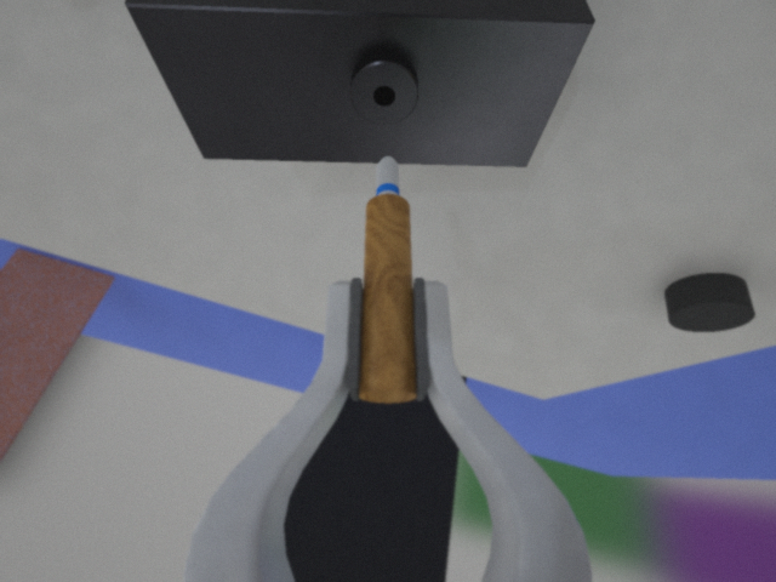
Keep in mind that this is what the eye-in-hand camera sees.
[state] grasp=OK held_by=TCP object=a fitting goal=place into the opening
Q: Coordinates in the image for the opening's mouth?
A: (384, 96)
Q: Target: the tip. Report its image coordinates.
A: (387, 161)
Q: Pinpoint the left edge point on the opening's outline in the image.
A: (373, 96)
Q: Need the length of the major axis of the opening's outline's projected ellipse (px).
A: 22
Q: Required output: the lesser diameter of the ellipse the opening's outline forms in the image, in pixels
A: 20
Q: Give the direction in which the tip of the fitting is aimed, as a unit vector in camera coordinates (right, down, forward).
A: [0.00, -0.88, 0.47]
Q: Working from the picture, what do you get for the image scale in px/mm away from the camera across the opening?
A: 3.3
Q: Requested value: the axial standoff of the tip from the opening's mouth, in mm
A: 19
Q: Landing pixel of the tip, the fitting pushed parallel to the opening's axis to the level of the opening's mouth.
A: (387, 115)
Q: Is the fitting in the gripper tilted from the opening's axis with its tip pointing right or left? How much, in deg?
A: 0 deg
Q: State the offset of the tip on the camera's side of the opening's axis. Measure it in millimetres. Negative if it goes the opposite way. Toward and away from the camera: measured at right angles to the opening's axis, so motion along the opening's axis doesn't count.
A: -6
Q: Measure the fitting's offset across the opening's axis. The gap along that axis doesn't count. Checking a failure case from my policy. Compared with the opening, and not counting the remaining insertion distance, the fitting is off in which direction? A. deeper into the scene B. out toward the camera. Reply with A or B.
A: A
